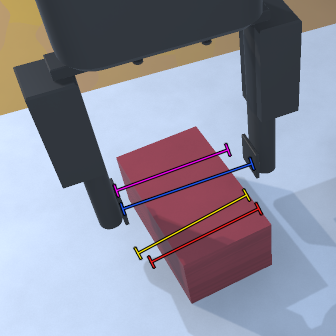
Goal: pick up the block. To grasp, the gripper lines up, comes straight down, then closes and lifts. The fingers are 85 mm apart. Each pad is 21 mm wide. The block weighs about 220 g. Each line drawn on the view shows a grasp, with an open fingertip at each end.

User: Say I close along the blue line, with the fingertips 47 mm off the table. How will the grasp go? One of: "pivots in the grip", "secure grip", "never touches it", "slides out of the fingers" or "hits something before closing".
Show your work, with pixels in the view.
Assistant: Open fingertips: [122, 208] and [251, 163]
Way in: clear.
Between the pads: nothing. They close 5 mm short of it.
Answer: never touches it
